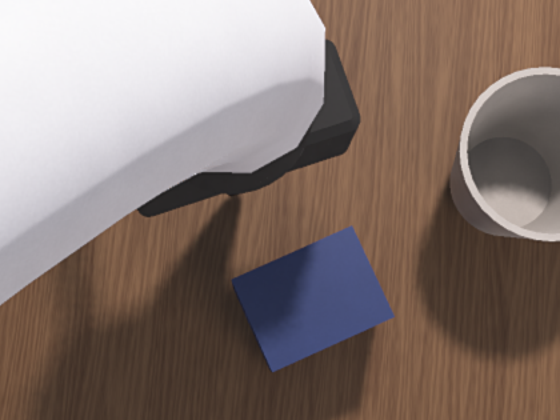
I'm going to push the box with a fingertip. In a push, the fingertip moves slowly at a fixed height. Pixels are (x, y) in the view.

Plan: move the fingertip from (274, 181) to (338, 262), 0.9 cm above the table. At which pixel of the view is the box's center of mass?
(308, 301)

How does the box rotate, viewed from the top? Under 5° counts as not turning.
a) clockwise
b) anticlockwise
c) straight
a
